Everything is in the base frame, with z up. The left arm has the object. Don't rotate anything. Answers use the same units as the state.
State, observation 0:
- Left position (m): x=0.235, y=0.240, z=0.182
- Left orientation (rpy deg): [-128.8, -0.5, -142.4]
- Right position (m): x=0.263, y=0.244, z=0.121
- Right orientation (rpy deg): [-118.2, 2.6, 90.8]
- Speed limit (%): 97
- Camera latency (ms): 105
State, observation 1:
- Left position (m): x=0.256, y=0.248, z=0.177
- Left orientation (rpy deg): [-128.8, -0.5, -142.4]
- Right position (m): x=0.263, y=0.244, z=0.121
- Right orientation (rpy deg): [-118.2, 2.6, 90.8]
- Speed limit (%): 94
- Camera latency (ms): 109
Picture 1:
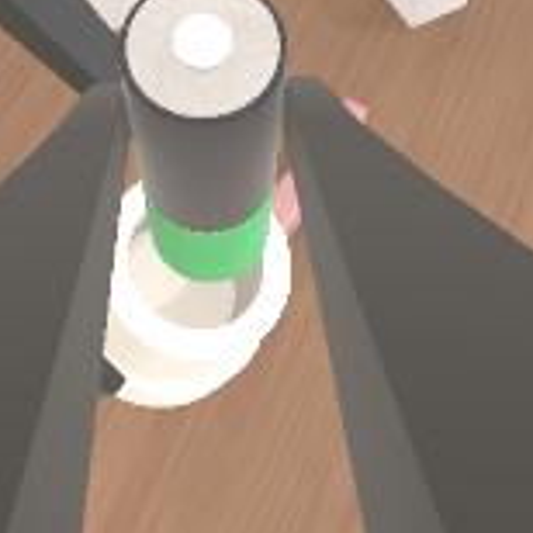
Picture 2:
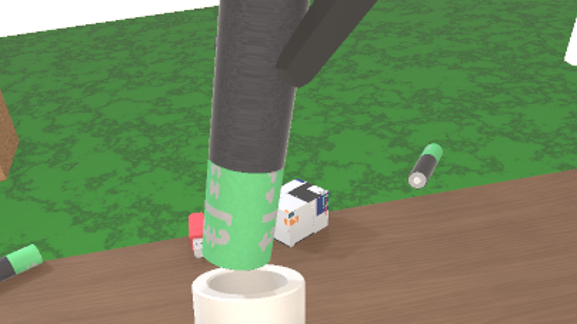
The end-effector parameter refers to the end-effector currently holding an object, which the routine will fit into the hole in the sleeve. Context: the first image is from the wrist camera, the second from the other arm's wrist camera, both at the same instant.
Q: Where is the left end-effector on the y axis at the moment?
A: 0.248 m
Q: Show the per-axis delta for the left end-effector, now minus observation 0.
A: x=0.021, y=0.008, z=-0.005
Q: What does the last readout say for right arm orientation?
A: [-118.2, 2.6, 90.8]
